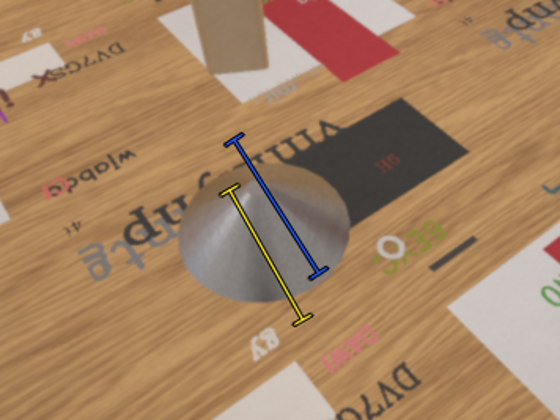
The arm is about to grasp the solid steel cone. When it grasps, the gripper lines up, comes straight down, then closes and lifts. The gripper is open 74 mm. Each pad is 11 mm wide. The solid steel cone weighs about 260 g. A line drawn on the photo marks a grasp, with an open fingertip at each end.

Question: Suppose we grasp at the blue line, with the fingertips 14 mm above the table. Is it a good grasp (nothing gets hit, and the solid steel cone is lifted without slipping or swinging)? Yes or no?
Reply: No
